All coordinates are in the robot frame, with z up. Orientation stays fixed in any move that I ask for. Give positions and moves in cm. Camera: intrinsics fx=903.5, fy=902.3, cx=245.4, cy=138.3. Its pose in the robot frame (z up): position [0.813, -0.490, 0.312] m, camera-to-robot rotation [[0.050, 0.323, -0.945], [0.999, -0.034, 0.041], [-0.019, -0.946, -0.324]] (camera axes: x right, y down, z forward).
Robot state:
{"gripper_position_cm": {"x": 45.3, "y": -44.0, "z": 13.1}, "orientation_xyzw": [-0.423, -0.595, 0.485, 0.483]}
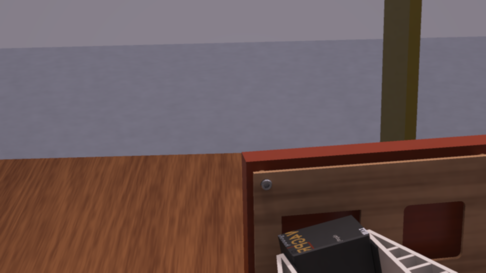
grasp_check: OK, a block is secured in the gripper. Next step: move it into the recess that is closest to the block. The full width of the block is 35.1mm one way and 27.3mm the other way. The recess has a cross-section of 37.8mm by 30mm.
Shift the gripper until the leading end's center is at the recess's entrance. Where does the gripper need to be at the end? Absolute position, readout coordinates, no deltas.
{"x": 44.1, "y": -43.8, "z": 13.0}

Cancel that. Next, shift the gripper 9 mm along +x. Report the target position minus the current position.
{"x": 0.9, "y": 0.0, "z": 0.0}
